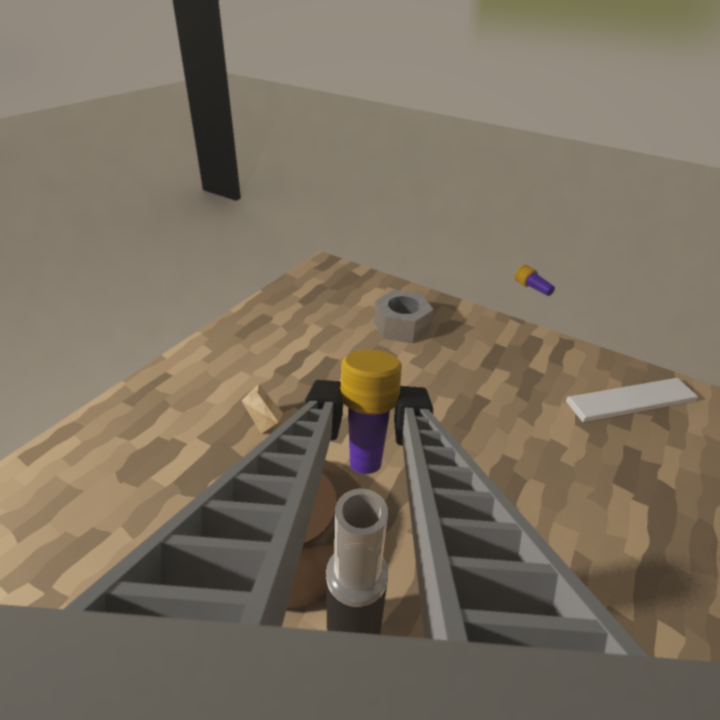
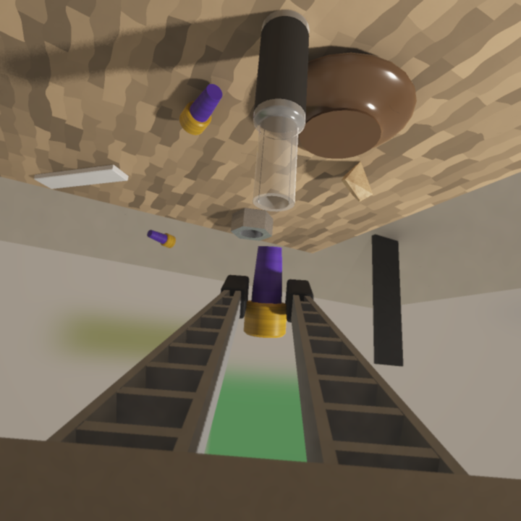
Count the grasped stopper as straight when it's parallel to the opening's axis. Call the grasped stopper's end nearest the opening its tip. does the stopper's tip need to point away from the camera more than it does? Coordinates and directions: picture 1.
yes

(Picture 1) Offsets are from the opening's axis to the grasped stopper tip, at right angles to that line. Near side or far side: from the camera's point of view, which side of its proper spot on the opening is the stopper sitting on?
Far side

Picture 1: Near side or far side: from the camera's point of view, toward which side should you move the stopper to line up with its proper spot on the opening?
Near side

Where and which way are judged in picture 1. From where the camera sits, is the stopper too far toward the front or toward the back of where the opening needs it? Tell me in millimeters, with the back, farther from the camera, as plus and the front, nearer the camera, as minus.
+5 mm
